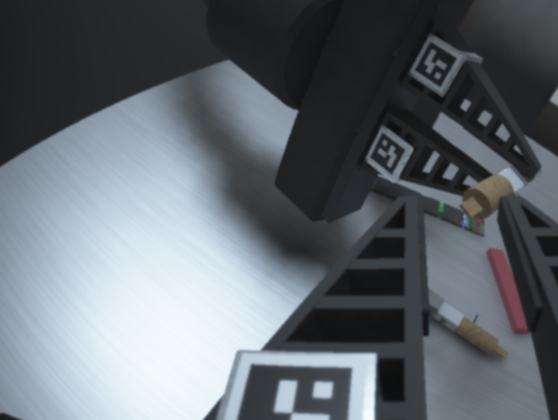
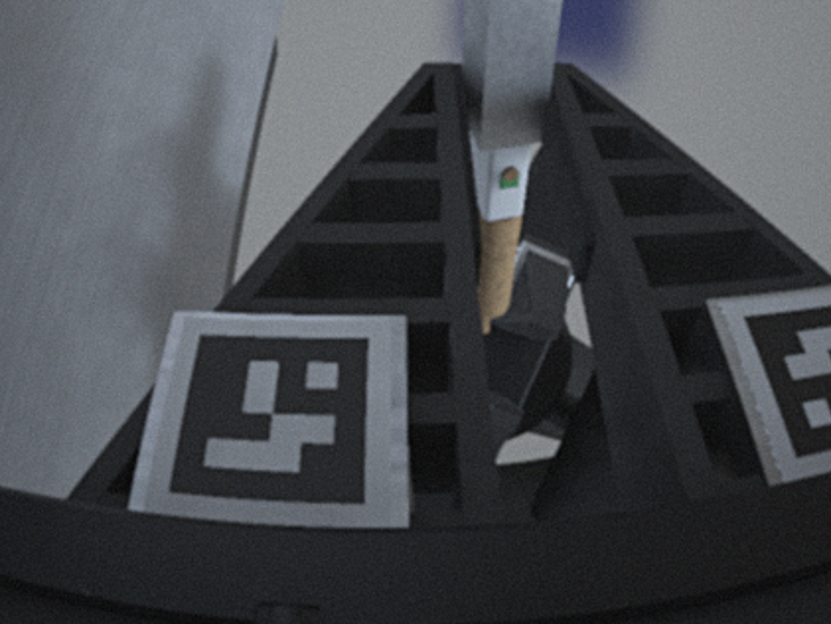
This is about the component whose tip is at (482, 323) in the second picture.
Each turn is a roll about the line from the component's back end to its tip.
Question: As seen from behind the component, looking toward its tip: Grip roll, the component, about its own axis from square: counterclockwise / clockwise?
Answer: Counterclockwise
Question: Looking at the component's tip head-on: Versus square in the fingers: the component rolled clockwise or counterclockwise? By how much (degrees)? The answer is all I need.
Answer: 12.1° clockwise
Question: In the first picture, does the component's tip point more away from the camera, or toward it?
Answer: Toward
